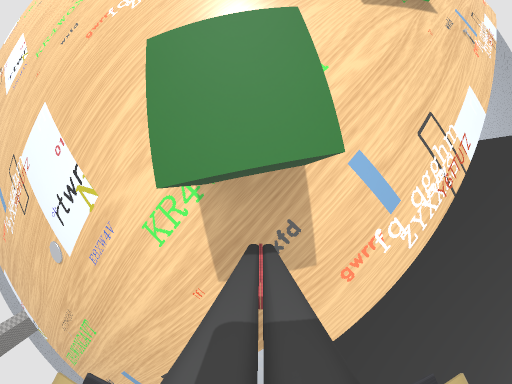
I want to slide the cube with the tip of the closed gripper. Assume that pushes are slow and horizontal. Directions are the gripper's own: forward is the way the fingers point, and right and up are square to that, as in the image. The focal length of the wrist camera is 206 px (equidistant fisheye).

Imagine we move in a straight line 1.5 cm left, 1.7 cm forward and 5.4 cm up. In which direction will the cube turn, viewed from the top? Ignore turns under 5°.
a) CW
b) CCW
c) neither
a
